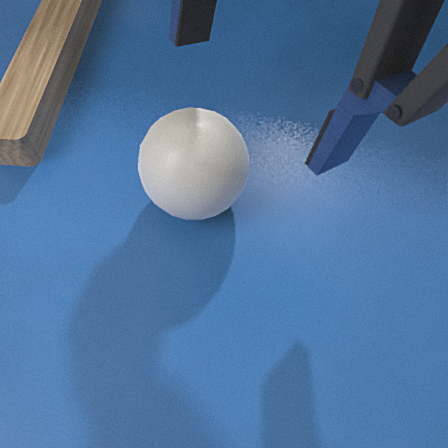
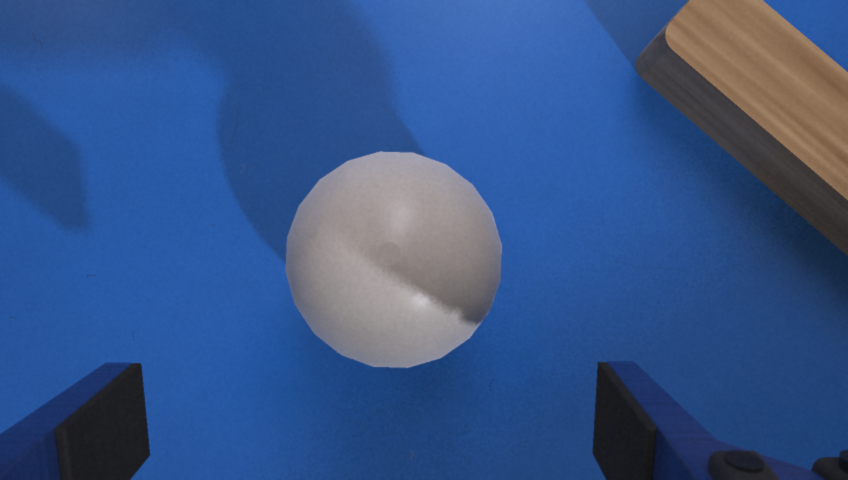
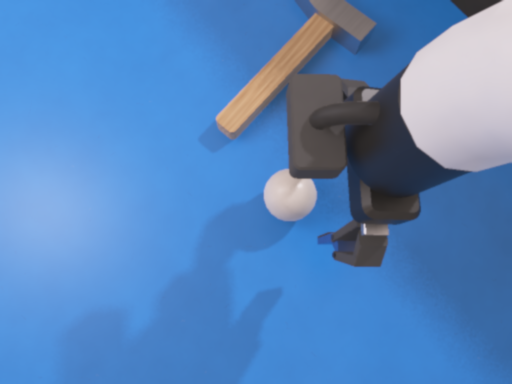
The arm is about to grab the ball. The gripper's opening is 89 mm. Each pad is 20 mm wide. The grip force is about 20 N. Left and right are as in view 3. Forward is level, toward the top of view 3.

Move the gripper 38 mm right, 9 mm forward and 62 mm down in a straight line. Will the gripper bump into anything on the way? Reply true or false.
true
